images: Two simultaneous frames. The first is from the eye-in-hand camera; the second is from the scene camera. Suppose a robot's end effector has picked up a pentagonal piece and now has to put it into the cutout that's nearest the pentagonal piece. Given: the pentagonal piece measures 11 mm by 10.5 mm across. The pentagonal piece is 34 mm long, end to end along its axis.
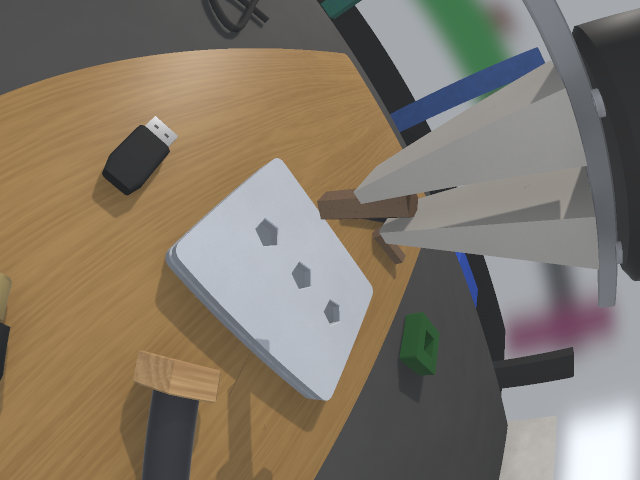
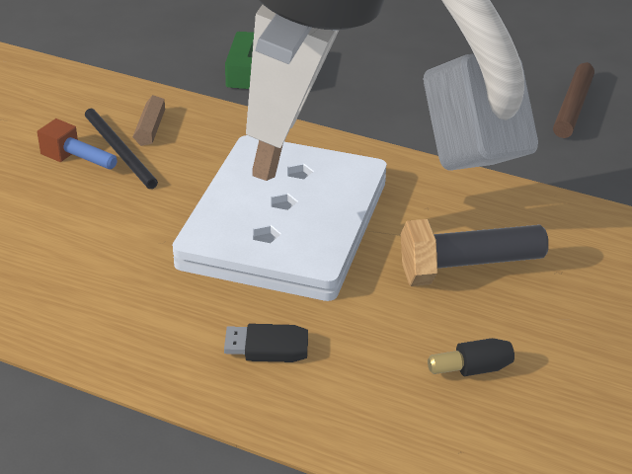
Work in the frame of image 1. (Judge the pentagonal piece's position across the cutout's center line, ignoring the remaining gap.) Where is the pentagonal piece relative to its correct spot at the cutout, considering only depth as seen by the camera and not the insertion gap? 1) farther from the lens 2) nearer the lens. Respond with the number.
1

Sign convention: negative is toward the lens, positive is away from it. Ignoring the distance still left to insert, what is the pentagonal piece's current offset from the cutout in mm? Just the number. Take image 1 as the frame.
1.2

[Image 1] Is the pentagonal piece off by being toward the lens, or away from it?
Away from the lens, 1.2 mm.

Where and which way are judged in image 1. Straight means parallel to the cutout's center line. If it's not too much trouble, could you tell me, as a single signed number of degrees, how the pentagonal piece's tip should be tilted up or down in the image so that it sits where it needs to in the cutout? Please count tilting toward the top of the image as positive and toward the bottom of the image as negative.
-16°
